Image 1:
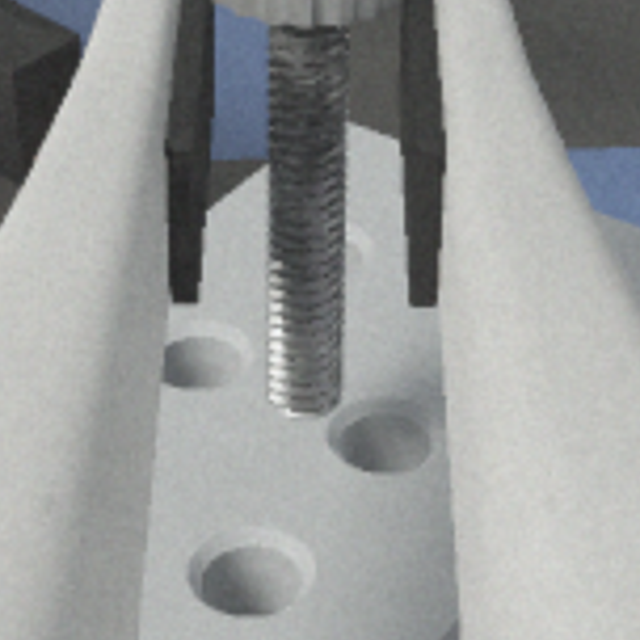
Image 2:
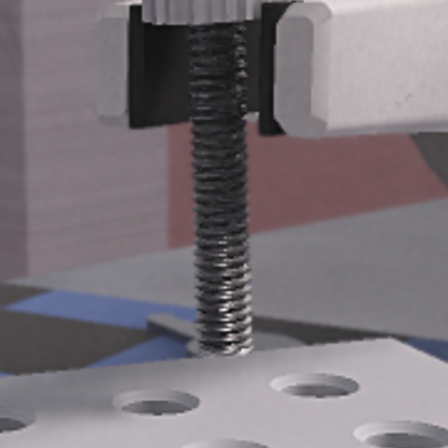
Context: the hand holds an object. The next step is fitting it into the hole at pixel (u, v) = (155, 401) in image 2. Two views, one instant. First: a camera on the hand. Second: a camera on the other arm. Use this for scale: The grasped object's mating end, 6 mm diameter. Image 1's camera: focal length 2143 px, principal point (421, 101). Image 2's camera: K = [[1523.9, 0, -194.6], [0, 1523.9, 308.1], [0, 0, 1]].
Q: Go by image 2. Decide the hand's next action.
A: Swing the object's upper end 3 degrees farther from the camera, pivoting on its tip. Move the object 7.2 mm left and 1.0 mm farther from the camera. Then guide it straight in.
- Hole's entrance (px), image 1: (385, 434)
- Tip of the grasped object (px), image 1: (304, 398)
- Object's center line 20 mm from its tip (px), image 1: (306, 173)
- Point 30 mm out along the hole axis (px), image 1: (397, 115)
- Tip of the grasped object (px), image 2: (224, 349)
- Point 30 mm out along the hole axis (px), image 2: (154, 127)
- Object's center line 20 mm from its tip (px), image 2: (219, 165)
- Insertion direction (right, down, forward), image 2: [0.06, 0.97, 0.23]
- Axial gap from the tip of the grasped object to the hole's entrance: 6.2 mm
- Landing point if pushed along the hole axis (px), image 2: (223, 405)
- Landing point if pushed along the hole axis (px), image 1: (304, 460)
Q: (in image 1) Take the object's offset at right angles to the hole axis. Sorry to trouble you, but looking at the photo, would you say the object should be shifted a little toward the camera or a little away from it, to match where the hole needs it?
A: away
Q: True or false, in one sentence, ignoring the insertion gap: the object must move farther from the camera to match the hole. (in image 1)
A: True, it must move farther from the camera.
